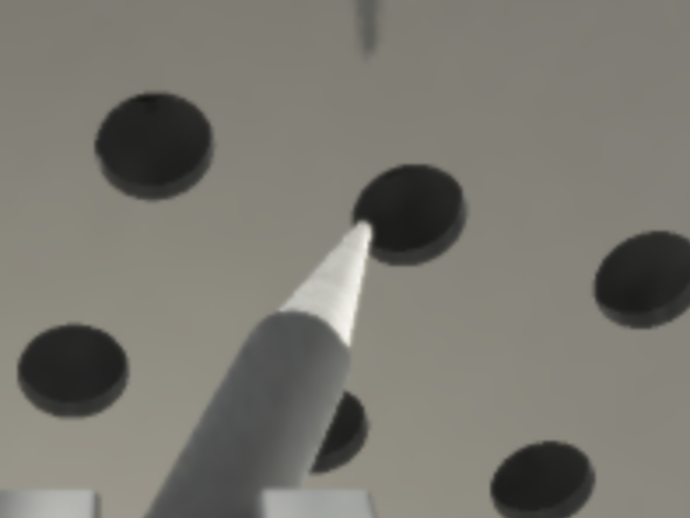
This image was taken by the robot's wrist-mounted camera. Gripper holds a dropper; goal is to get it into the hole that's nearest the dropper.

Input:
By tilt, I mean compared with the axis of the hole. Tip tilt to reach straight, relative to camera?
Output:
16° toward the camera.

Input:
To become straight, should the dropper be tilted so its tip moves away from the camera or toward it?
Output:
It should be tilted so its tip moves toward the camera.

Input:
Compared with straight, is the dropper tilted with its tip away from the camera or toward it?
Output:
It's tilted with its tip away from the camera.

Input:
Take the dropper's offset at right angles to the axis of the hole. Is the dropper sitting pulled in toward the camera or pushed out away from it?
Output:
Pulled in toward the camera, 7 mm.

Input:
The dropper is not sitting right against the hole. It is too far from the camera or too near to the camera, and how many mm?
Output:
Too near to the camera, by 7 mm.

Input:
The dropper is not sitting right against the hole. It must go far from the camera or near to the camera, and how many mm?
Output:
Far from the camera, by 7 mm.

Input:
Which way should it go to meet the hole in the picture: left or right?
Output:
Right

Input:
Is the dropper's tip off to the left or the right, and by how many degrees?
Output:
The right, 13°

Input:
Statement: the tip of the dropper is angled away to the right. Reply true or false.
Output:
true

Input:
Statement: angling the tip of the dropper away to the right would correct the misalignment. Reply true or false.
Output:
false
